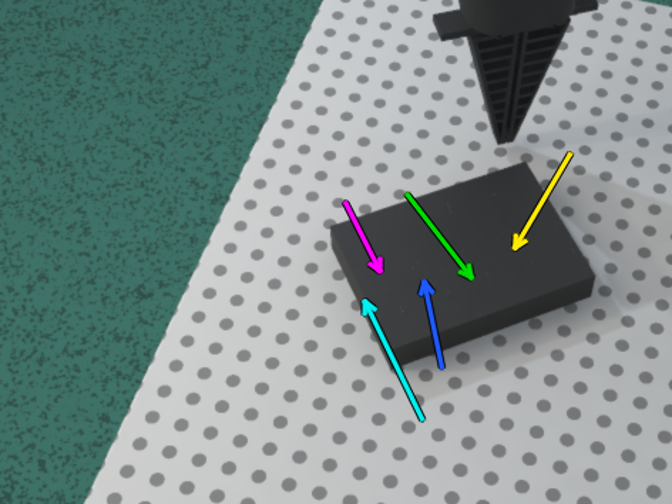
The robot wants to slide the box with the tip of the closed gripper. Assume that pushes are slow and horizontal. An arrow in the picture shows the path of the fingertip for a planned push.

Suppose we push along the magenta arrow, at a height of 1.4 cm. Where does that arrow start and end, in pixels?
From (345, 202) to (380, 271)

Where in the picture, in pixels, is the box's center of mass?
(460, 261)

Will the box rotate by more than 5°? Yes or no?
Yes
